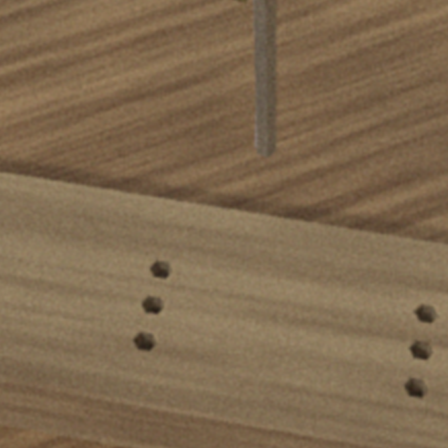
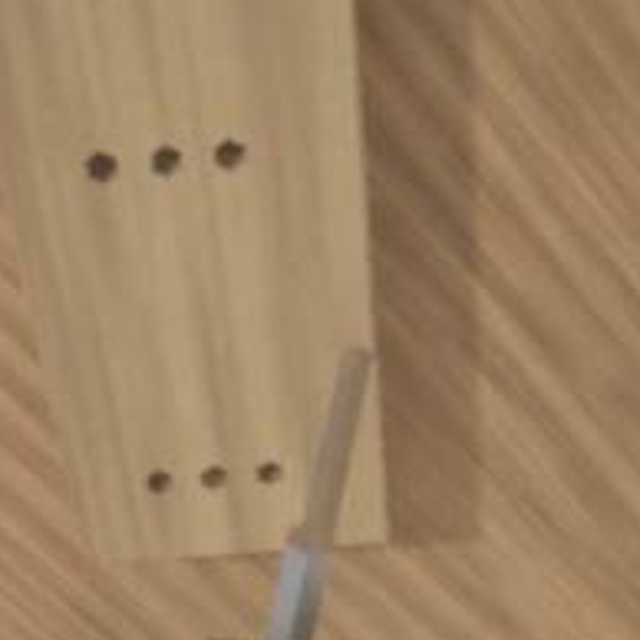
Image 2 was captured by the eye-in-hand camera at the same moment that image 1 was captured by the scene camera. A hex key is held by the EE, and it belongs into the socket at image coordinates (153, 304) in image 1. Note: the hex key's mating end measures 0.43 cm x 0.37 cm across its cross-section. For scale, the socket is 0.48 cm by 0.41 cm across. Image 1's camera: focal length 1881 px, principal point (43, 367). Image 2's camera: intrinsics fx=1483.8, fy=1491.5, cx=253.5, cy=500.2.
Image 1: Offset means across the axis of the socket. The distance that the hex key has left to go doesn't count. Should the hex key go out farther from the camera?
No
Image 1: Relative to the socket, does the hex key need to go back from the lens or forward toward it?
Forward toward the lens, 21.8 mm.
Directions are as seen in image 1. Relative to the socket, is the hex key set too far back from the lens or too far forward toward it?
Too far back from the lens, 21.8 mm.
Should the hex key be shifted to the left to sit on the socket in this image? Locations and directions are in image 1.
Yes
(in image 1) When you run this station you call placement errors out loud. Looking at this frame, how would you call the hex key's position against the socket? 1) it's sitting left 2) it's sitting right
2
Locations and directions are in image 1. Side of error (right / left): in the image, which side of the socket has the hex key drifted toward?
Right
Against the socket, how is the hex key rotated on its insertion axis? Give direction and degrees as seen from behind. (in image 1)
Clockwise 14°
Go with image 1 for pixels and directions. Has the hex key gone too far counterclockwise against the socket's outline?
No
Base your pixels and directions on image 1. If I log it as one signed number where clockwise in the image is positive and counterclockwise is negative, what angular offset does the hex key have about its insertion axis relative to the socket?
14°
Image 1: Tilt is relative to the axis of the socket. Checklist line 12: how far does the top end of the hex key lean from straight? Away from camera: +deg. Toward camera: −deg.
-9°
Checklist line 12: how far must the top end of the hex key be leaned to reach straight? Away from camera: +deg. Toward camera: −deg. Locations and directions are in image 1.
9°
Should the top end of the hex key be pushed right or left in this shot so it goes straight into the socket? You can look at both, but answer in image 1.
Right.
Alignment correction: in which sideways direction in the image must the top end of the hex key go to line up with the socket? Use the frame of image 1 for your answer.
Right
